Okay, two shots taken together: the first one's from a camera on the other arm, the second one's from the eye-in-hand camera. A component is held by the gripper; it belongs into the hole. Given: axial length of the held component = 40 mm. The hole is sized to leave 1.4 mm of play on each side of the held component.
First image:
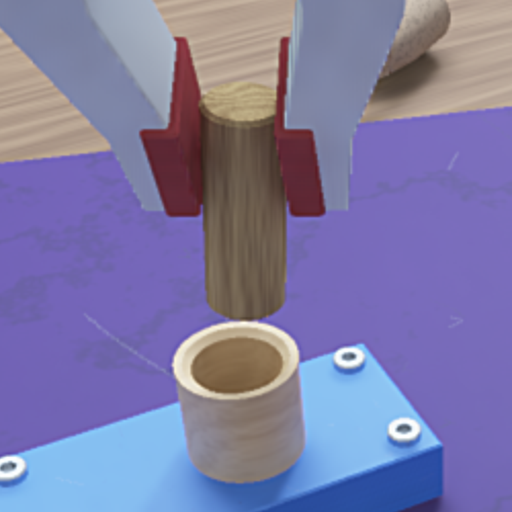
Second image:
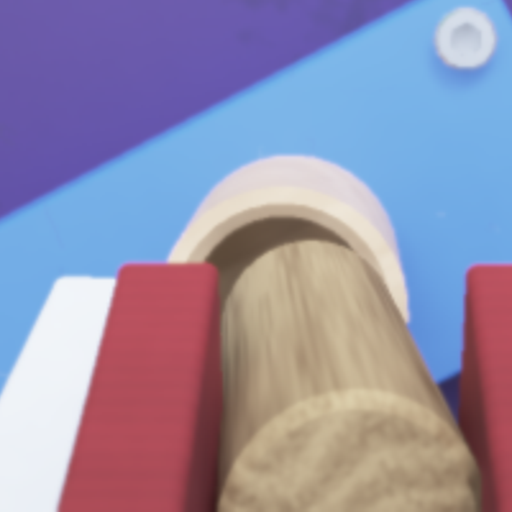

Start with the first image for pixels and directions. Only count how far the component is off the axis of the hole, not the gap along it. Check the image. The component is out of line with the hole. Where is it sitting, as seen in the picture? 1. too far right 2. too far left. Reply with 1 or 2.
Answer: 1
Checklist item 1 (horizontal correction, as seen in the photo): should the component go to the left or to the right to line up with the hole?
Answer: Left
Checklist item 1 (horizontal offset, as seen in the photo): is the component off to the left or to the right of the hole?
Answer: Right
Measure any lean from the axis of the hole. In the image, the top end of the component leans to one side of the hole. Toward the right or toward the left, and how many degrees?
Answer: Toward the right, 5°
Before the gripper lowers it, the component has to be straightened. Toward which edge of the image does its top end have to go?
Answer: Left
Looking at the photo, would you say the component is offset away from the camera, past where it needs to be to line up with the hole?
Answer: Yes
